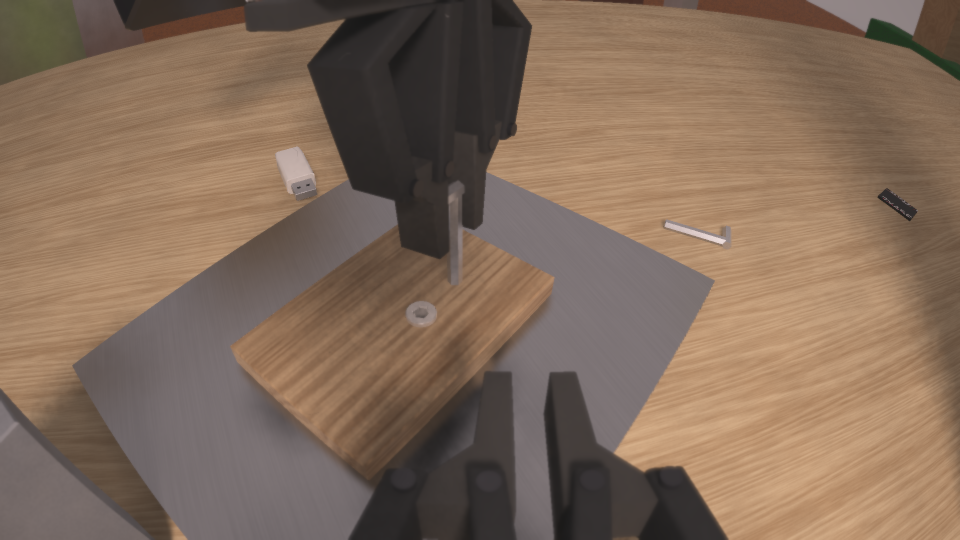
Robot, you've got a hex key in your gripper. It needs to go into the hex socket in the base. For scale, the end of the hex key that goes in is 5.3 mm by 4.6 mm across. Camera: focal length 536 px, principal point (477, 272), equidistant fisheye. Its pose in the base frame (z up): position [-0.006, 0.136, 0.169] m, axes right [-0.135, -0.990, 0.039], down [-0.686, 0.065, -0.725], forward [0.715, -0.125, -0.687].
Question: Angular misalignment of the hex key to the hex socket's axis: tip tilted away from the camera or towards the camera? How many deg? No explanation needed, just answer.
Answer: Towards, 10 degrees

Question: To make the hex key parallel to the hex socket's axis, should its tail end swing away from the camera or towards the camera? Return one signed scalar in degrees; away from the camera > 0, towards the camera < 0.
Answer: -10

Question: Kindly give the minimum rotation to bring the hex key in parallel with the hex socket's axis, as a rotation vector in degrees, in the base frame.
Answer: [0, -10, 0]

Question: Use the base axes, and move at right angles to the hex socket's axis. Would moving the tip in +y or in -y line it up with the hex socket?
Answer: +y

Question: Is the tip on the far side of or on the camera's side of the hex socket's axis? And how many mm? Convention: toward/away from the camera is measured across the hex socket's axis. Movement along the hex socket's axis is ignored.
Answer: Far side, 2 mm

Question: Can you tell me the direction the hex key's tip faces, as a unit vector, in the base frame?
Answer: [-0.17, 0.00, -0.99]

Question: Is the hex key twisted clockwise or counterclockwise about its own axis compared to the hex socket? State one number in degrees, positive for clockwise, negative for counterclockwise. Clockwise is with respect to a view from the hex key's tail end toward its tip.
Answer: -7

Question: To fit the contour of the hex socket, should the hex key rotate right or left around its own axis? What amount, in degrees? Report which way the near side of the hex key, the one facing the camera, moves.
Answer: Left, 7 degrees

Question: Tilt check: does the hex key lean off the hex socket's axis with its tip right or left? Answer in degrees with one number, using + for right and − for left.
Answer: 1

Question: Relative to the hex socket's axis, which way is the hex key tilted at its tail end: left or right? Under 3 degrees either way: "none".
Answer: none

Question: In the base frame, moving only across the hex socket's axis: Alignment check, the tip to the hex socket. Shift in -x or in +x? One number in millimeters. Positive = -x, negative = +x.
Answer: 1

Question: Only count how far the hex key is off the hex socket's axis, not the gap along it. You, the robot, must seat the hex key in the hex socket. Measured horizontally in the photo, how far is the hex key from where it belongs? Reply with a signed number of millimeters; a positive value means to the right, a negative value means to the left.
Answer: +13 mm

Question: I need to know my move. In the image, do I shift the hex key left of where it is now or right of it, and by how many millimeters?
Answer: Left of it, 13 mm
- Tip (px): (454, 282)
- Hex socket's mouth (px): (421, 311)
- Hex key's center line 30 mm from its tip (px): (454, 207)
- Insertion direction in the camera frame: [-0.04, 0.73, 0.69]
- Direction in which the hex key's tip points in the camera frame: [-0.01, 0.83, 0.56]
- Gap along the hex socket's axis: 13 mm
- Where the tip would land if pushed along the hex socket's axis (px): (454, 306)
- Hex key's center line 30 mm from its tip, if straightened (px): (456, 215)
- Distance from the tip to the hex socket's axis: 13 mm
